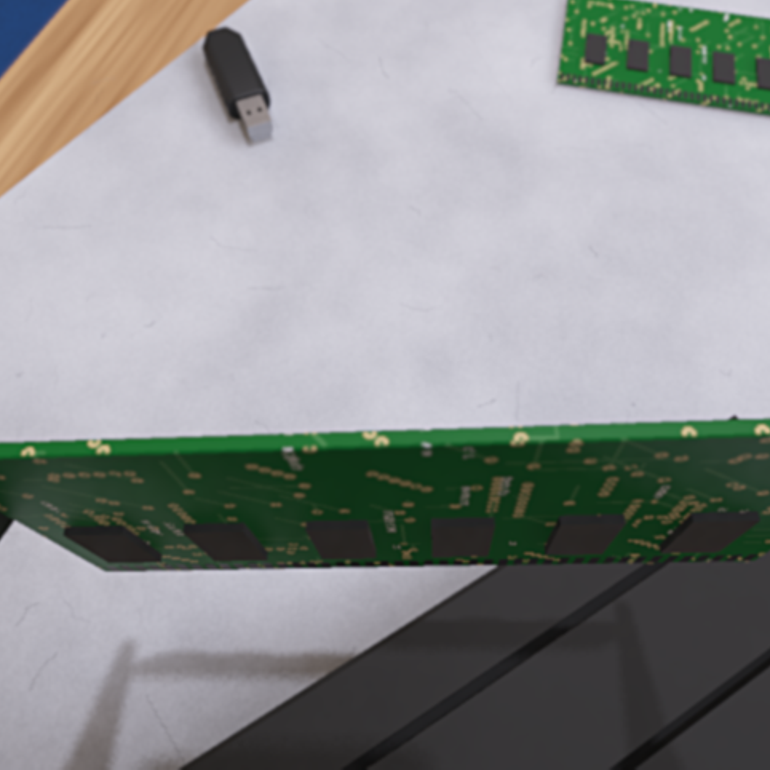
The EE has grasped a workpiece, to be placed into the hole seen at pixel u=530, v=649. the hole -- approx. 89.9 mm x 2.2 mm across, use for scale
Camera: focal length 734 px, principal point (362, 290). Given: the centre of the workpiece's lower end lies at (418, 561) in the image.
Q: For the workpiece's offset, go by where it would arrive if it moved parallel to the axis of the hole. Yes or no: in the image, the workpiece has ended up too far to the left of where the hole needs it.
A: Yes
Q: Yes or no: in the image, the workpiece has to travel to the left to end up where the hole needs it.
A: No
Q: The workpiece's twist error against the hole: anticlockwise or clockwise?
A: The twist error is clockwise.
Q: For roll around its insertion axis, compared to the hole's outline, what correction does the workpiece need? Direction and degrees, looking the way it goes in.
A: Counterclockwise 30°
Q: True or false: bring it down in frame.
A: True
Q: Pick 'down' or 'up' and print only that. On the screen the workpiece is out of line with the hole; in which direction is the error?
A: up
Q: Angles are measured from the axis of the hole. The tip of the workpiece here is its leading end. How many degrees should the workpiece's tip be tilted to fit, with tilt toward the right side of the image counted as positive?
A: -4°
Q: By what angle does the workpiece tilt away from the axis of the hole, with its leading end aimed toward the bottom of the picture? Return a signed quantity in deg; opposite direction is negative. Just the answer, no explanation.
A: 3
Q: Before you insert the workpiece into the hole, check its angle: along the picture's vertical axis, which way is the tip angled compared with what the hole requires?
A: Down
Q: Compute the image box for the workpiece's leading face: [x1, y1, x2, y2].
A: [120, 549, 736, 572]
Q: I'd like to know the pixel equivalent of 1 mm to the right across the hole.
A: 5.6
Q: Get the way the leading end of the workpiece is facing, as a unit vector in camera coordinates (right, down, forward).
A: [0.09, 0.54, 0.84]
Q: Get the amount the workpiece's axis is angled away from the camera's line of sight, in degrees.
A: 12
